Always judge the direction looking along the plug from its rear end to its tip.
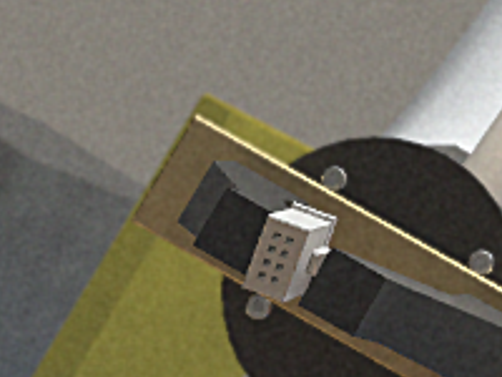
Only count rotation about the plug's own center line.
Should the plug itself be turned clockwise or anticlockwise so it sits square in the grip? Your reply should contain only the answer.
anticlockwise
